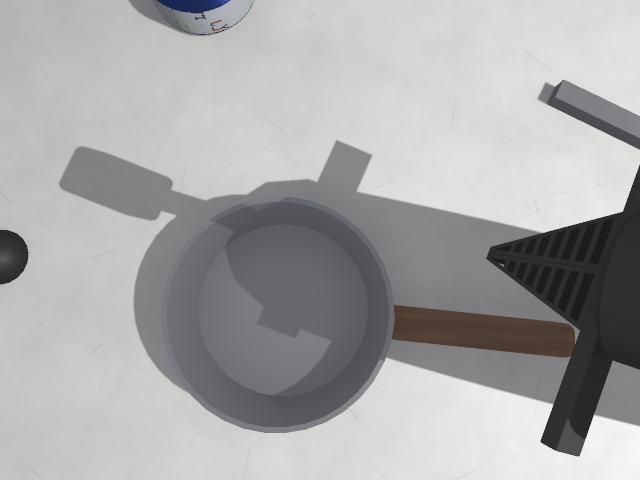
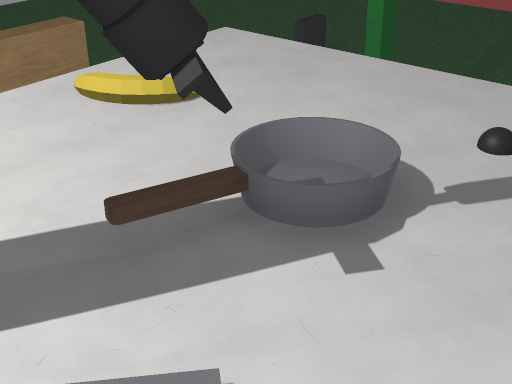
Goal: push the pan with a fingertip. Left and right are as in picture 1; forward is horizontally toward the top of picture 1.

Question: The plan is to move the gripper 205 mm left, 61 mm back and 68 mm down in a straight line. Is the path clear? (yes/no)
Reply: yes
